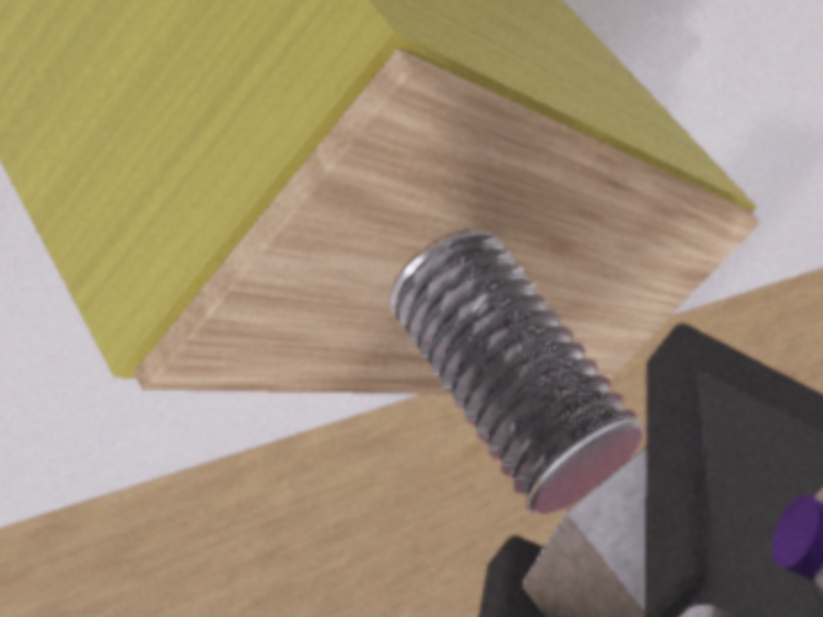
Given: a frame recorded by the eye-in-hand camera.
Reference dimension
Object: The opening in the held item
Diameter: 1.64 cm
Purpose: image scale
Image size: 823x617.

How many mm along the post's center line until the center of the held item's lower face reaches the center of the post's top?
5.2 mm

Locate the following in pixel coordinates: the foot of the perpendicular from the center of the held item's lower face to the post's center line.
(617, 508)

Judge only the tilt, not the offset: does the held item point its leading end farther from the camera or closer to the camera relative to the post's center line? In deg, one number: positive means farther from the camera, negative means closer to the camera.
-3

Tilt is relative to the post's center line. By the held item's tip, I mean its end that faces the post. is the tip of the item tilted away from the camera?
no

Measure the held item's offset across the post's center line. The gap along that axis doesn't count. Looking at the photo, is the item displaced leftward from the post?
No

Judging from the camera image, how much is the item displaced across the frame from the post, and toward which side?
2.3 mm toward the right

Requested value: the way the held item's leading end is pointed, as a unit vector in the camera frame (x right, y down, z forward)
[-0.64, -0.69, 0.34]

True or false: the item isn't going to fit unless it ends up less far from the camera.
False

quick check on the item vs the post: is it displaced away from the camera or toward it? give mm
toward the camera, 1.9 mm

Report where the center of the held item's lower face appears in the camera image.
(631, 491)

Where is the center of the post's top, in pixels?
(590, 471)

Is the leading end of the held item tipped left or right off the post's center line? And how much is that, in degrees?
left, 3°

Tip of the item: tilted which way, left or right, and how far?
3° to the left

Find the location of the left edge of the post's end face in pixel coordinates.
(537, 512)
